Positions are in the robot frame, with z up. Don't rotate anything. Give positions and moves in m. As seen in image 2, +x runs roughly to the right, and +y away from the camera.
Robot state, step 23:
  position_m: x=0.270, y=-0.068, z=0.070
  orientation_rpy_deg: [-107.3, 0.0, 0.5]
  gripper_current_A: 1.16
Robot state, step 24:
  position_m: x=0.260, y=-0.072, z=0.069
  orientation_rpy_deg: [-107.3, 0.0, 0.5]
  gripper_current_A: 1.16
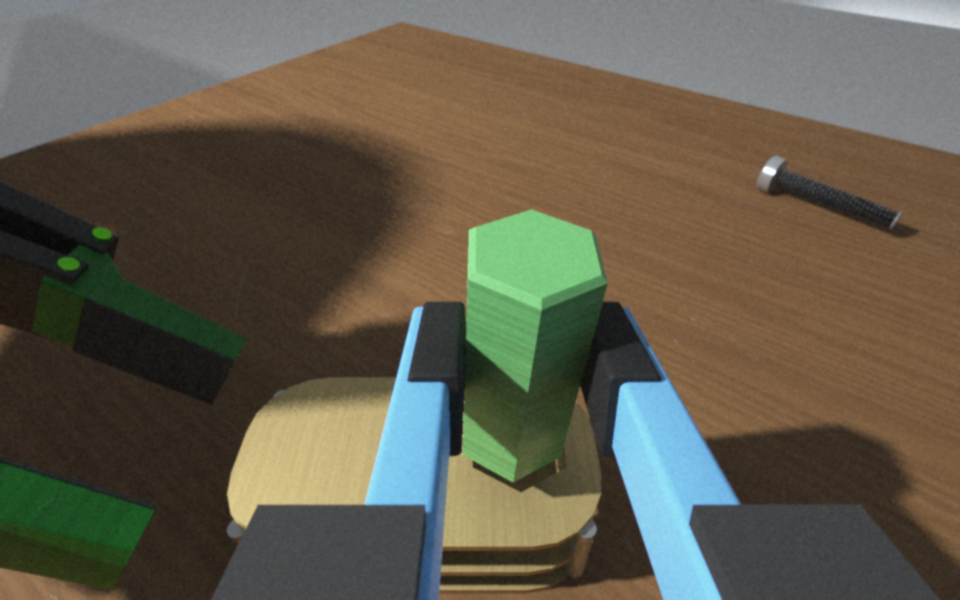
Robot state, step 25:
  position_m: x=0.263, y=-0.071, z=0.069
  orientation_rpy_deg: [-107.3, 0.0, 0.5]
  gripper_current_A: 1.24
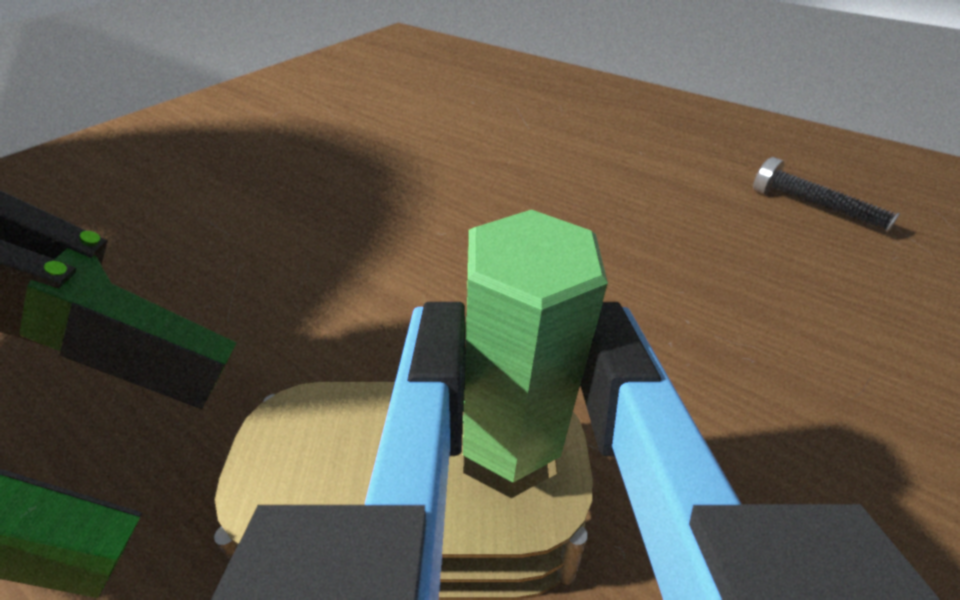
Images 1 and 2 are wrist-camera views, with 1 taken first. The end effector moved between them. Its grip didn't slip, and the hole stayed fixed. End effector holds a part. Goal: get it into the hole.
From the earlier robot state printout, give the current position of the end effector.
x=0.263, y=-0.071, z=0.069
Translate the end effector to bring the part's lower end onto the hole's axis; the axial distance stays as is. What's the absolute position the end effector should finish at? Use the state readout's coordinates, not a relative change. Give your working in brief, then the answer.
Now at x=0.263, y=-0.071, z=0.069
Move by x=0.000, y=0.001, z=0.000
x: 0.263 + 0.000 = 0.263
y: -0.071 + 0.001 = -0.070
z: 0.069 + 0.000 = 0.069
Final answer: x=0.263, y=-0.070, z=0.069
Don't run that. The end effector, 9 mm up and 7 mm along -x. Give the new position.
x=0.256, y=-0.071, z=0.078
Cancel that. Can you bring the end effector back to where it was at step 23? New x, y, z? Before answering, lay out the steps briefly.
Now at x=0.263, y=-0.071, z=0.069
Move by x=0.007, y=0.003, z=0.001
x: 0.263 + 0.007 = 0.270
y: -0.071 + 0.003 = -0.068
z: 0.069 + 0.001 = 0.070
Final answer: x=0.270, y=-0.068, z=0.070
